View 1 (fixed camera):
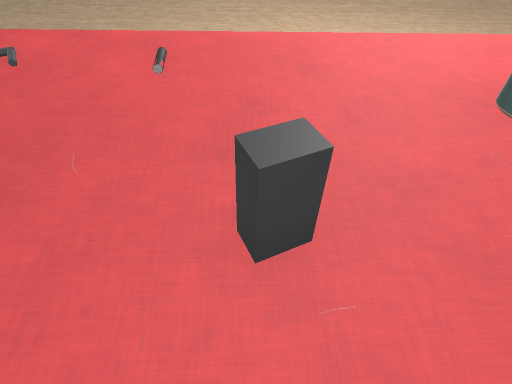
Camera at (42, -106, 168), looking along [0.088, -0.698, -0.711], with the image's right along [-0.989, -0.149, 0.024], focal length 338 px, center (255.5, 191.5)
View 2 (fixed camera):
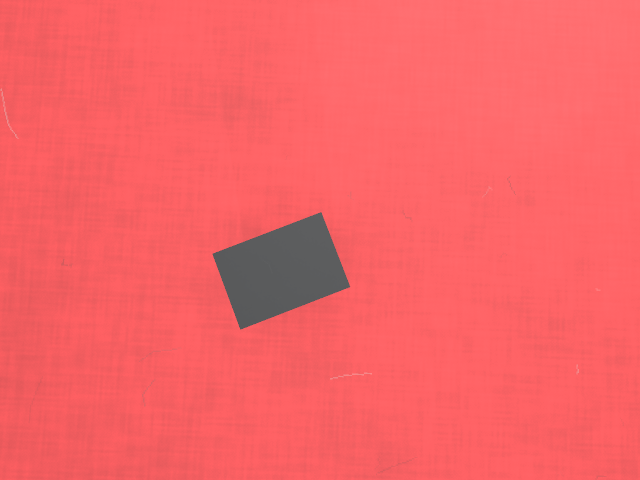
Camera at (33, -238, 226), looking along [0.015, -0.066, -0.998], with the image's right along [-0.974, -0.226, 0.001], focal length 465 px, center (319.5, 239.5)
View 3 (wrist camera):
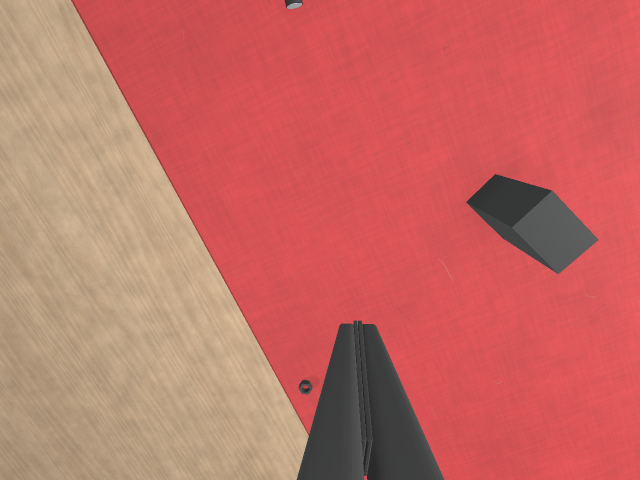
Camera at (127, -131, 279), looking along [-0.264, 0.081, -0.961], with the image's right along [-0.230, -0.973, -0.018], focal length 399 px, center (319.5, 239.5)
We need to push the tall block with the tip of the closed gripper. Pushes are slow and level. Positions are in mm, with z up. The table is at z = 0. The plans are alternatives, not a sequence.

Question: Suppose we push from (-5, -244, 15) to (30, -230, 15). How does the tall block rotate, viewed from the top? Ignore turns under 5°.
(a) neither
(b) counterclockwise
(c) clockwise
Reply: c

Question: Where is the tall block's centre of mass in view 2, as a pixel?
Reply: (288, 270)

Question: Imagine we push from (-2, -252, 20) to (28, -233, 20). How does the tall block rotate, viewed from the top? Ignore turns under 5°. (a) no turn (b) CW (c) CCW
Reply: b
